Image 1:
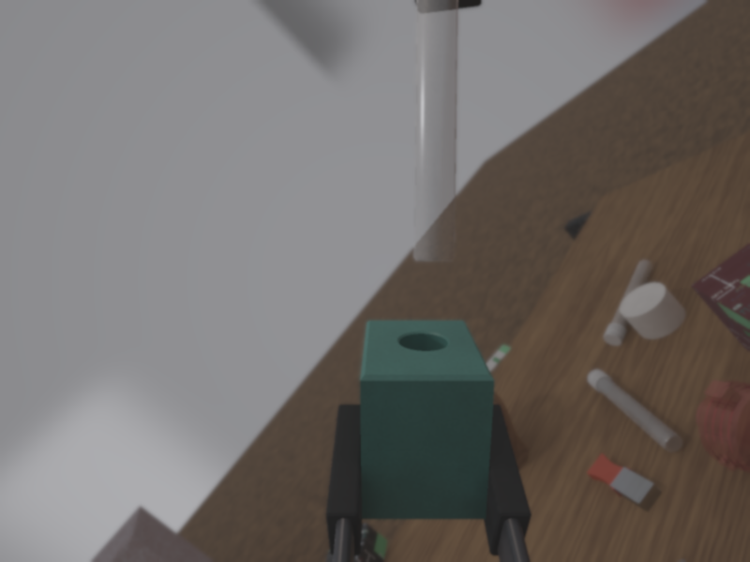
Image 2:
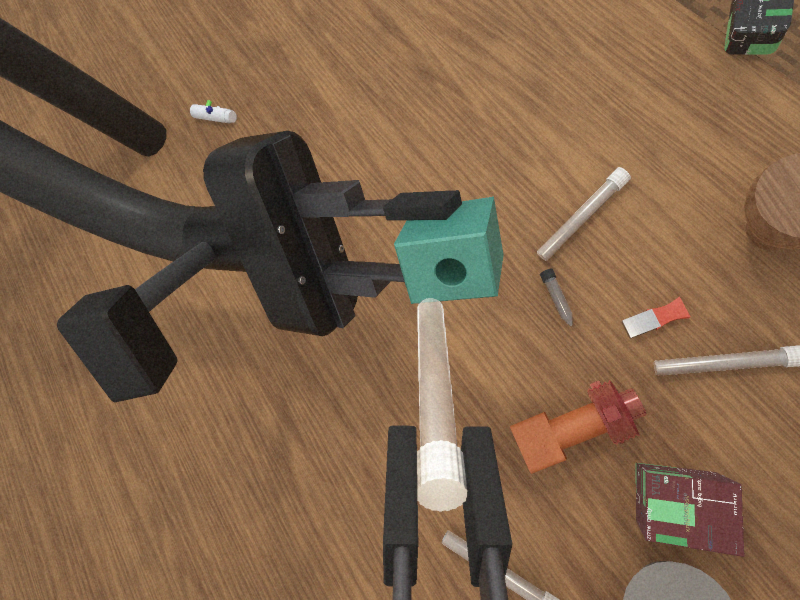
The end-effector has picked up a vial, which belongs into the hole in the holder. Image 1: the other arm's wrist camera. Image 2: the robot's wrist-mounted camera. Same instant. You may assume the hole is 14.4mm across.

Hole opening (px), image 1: [423, 340]
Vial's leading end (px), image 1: [434, 260]
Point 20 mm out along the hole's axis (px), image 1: [424, 274]
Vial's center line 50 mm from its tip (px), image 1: [436, 74]
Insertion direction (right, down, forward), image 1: [0.00, 0.97, 0.25]
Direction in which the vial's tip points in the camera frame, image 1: [-0.01, 1.00, 0.02]
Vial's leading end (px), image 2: [430, 308]
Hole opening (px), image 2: [450, 272]
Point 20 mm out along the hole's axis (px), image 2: [443, 296]
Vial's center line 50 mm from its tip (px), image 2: [435, 387]
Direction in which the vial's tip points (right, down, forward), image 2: [0.00, -0.52, 0.85]
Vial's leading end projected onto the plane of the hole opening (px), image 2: [440, 277]
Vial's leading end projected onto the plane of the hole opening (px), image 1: [431, 347]

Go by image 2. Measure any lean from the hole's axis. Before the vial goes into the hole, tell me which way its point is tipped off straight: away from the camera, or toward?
Away

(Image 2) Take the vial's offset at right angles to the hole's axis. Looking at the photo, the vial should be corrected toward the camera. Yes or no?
Yes

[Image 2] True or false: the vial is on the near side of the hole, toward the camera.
False

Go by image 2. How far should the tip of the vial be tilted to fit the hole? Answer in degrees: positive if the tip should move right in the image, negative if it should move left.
+11.8°

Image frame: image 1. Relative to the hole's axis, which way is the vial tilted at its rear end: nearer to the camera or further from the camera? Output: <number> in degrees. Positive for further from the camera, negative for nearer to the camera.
13.0

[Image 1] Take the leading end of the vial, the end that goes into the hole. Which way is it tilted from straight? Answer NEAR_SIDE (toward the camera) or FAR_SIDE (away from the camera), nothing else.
NEAR_SIDE
